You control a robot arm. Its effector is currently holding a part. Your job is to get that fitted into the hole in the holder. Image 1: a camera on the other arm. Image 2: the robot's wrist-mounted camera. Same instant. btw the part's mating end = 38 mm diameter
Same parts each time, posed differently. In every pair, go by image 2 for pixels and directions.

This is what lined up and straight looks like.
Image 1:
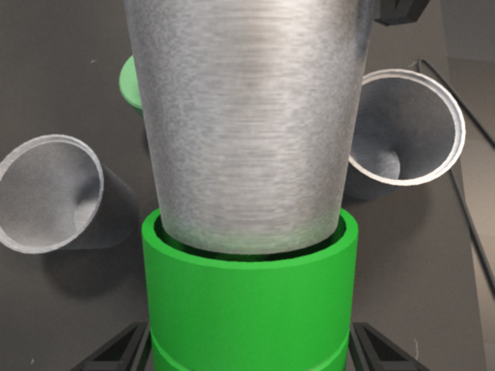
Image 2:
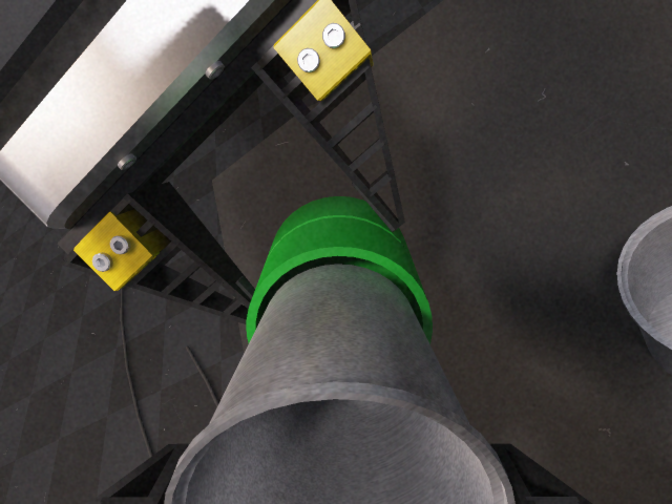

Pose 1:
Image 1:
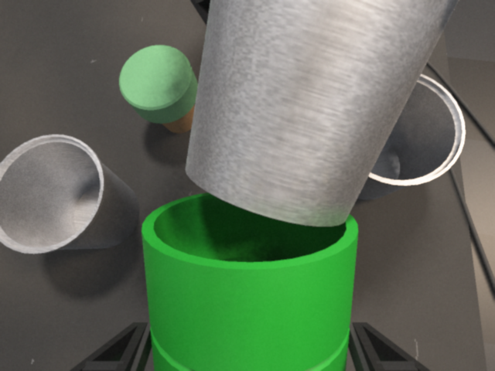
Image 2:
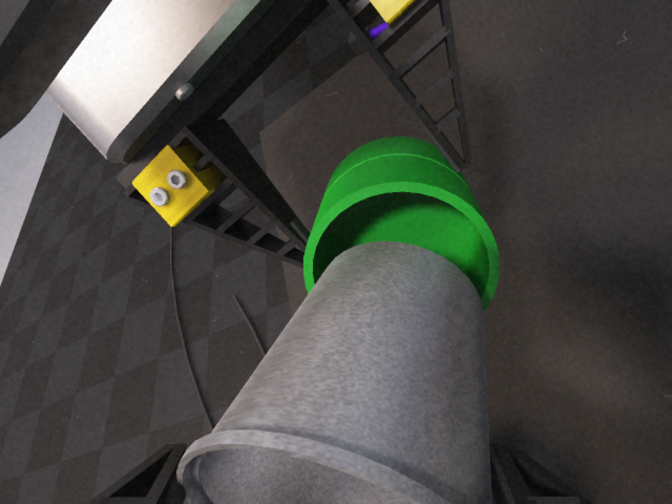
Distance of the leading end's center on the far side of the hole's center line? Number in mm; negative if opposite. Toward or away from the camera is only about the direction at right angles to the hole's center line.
6
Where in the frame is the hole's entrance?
(399, 274)
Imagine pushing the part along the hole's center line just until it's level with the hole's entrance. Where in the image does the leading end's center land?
(397, 294)

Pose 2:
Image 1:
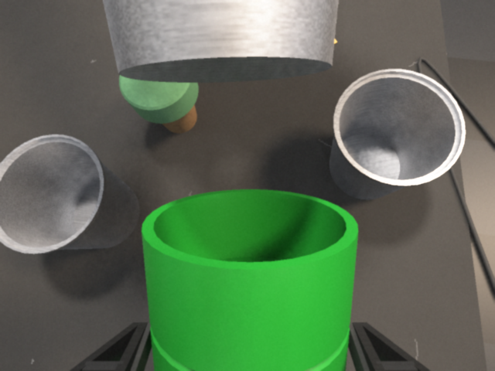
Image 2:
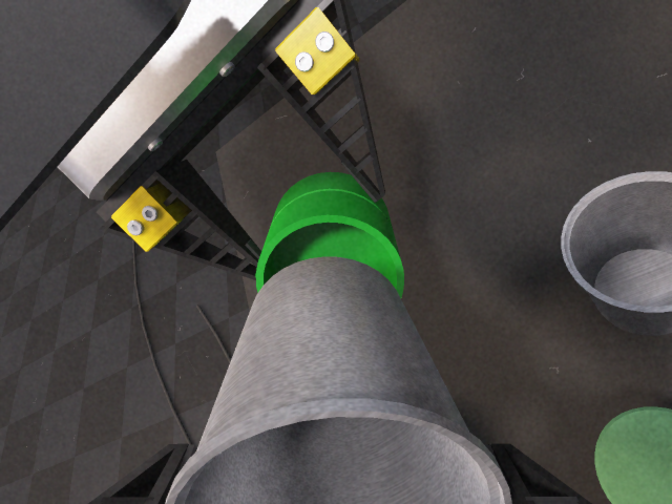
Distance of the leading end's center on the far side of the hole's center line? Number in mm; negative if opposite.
-6
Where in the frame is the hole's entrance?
(330, 283)
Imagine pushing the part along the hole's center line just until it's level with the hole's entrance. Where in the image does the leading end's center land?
(330, 265)

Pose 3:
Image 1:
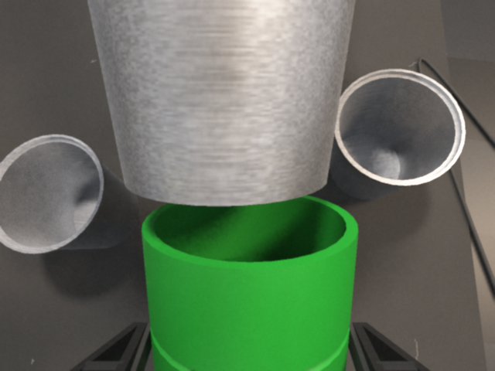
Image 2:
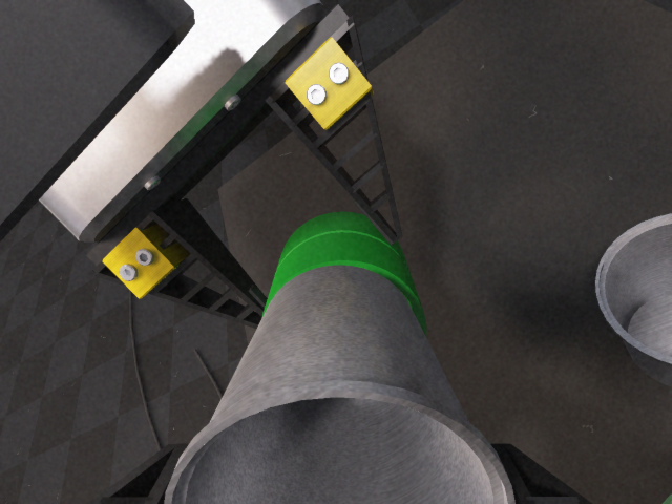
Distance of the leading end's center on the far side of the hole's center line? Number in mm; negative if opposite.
-8
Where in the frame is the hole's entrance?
(343, 336)
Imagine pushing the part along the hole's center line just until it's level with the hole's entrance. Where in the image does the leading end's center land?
(339, 311)

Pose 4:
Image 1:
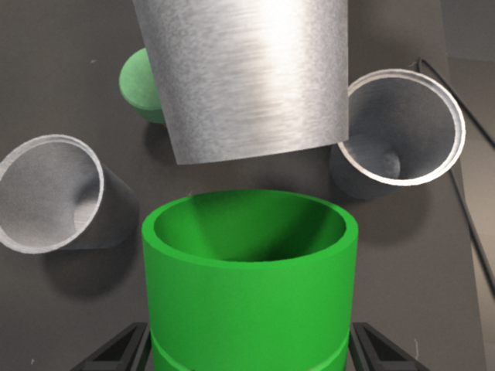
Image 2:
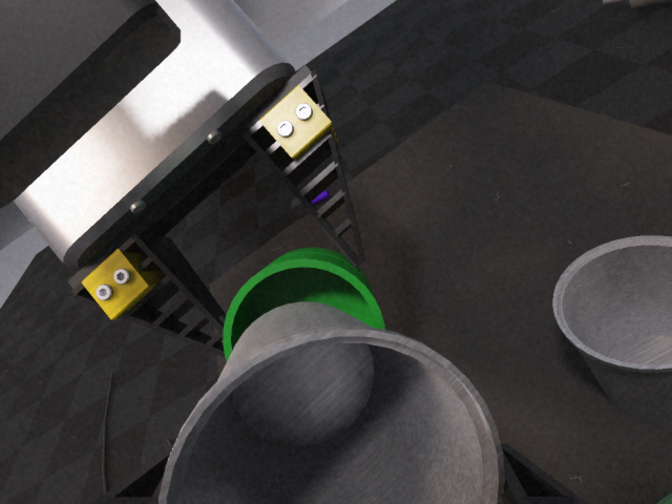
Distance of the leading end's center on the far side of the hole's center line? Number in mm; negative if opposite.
5
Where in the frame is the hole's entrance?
(304, 339)
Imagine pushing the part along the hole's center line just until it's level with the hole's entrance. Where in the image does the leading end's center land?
(308, 357)

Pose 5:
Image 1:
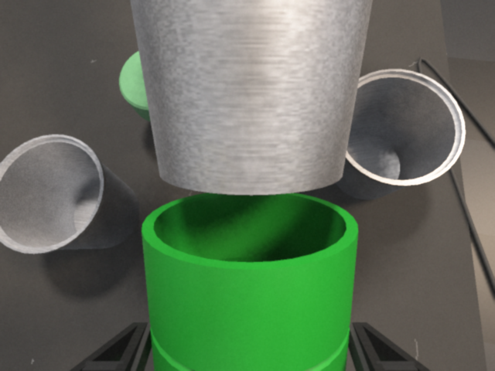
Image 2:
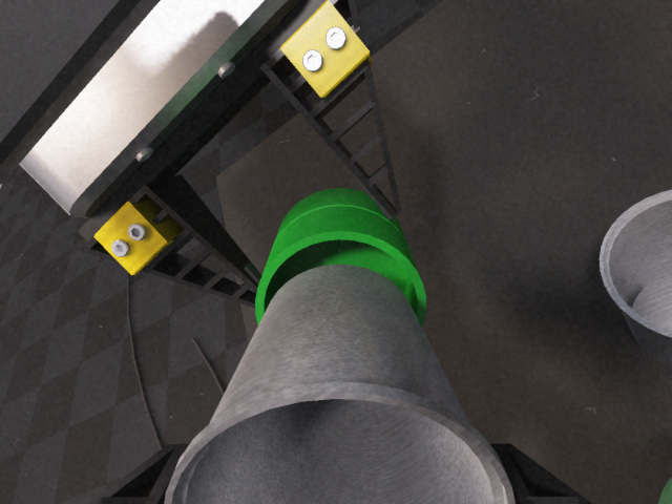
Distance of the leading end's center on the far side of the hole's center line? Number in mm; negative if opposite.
0
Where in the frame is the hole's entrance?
(340, 311)
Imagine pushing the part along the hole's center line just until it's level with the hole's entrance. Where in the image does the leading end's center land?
(339, 311)
